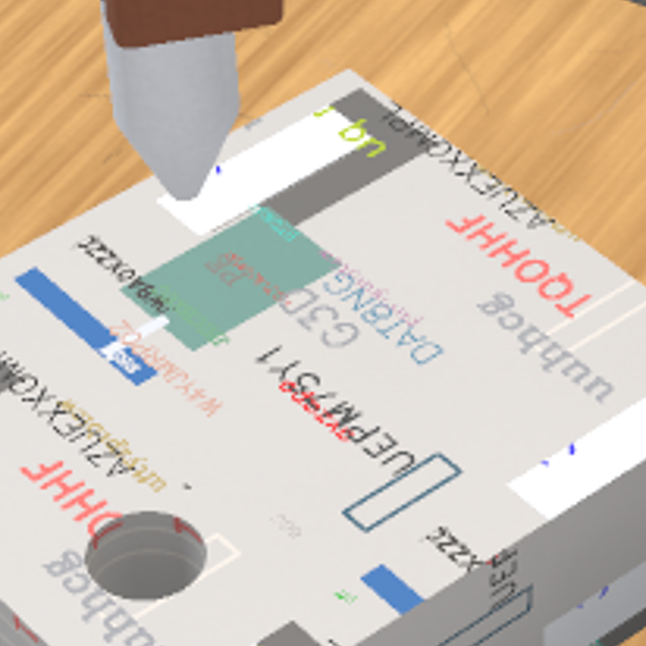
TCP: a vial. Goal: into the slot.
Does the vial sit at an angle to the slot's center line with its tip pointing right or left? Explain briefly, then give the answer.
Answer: Tip at (184, 190)
10 mm back along its center line: (176, 102)
If it were straight, that would be at (179, 99)
The difference has a component of 3.8 px left
At about 12.08 px/mm, that's 3.8 / 12.08 = 0.3 mm
Its top leans asin(0.3 / 10) = 2° that way, so its tip points right
So: right
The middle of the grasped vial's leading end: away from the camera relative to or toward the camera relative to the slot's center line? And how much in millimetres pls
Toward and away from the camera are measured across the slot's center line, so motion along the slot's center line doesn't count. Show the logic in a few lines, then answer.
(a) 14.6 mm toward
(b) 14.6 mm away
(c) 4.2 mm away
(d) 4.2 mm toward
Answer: Tip at (184, 190), slot at (145, 555)
Gap along the axis ≈ 40.5 mm
Pushed straight in, it lands at (203, 518)
Its miss has a component of 32.9 px away from the camera
Scale that way ≈ 7.82 px/mm
Offset = 32.9 / 7.82 = 4.2 mm
So: c
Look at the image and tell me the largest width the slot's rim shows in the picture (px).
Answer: 122
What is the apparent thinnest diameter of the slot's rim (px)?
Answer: 89
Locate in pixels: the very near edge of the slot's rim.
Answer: (148, 600)
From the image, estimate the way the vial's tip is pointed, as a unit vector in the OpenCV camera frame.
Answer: [0.06, 0.66, 0.75]
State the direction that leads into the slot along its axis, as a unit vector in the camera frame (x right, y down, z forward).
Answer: [0.03, 0.69, 0.72]
